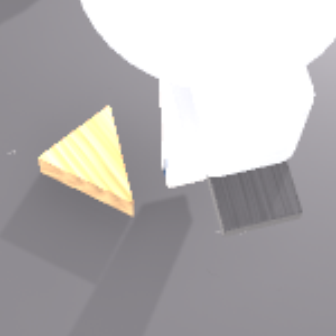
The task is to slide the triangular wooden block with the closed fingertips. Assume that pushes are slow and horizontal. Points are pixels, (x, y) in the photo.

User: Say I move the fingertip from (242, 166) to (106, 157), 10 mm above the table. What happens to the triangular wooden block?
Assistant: It slides along with almost no turn.
